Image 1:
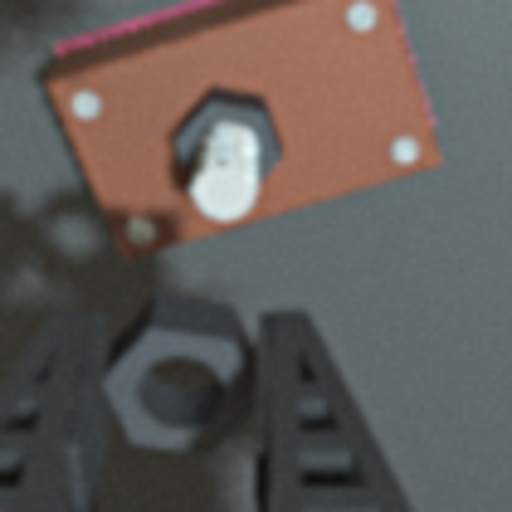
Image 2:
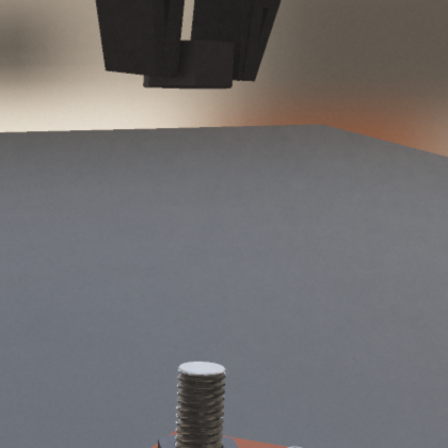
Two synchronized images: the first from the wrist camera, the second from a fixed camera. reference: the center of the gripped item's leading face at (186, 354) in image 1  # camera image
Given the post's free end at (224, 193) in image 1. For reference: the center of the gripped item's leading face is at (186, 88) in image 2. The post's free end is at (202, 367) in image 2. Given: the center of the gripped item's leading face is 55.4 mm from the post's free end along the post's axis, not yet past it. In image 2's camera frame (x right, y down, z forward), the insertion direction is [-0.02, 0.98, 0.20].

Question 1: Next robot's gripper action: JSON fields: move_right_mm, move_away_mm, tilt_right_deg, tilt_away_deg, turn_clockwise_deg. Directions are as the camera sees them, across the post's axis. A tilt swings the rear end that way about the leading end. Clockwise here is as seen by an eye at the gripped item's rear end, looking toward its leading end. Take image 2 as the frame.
{"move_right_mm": 5.1, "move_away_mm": -1.4, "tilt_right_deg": 0, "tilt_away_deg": 0, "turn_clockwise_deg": 0}
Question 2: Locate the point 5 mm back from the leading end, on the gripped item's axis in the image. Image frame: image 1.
(183, 376)
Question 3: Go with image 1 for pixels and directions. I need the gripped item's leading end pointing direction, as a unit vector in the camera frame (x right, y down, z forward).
[0.00, -0.47, 0.88]
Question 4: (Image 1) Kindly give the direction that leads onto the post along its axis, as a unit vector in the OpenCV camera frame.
[0.00, -0.47, 0.88]
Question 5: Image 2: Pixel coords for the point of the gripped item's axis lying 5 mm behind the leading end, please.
(187, 61)
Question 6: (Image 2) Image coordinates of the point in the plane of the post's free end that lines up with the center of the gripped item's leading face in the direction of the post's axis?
(176, 364)
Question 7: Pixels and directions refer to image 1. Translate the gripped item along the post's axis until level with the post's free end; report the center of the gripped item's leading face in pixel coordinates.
(209, 165)
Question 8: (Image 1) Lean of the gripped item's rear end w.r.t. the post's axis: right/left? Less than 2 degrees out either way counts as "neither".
neither
